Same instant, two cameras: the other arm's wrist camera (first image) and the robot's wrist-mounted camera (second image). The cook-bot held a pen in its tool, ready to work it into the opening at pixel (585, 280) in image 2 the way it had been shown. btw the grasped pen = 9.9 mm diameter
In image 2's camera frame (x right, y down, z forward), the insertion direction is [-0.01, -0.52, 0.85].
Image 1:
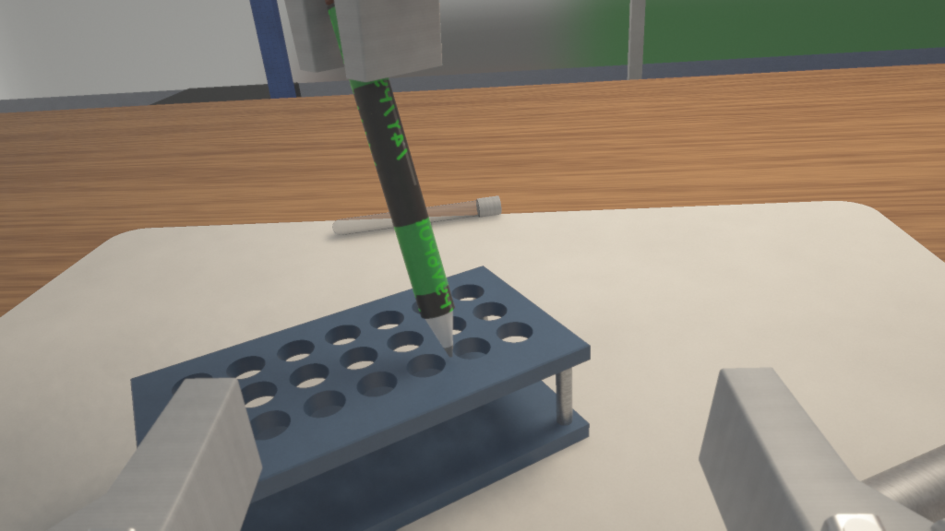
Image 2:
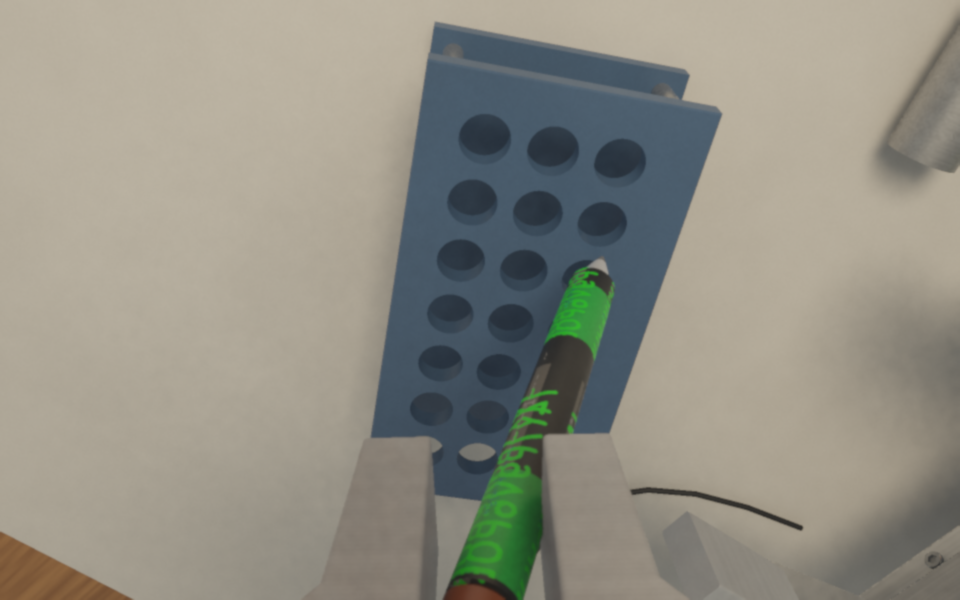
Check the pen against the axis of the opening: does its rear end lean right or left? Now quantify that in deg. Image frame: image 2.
16.2° left
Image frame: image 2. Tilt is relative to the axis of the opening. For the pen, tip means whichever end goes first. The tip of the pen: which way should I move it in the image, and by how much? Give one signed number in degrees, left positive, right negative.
16.2°
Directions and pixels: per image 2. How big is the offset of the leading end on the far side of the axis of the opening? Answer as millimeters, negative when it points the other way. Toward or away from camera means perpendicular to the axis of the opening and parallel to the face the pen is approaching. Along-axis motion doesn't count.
-5.5
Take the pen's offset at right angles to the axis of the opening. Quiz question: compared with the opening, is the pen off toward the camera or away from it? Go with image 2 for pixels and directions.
Toward it
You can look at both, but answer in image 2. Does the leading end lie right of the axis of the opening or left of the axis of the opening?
Right
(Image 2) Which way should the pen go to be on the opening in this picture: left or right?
left
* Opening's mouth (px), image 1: (425, 365)
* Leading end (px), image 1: (451, 356)
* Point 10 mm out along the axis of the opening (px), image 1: (422, 335)
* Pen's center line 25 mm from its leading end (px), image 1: (426, 274)
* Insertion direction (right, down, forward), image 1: [0.07, 0.89, 0.46]
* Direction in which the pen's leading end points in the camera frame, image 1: [0.26, 0.94, 0.23]
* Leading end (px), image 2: (602, 258)
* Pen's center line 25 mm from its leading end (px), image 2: (582, 314)
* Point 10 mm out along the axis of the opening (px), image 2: (590, 303)
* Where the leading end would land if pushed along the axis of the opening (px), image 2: (601, 255)
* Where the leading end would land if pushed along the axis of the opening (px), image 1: (451, 359)
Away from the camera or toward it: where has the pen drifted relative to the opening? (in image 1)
Away from it
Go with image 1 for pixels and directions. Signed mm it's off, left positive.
-7.4 mm
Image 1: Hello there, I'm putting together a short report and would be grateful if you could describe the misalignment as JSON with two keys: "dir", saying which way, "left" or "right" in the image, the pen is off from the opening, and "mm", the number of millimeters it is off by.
{"dir": "right", "mm": 7.4}
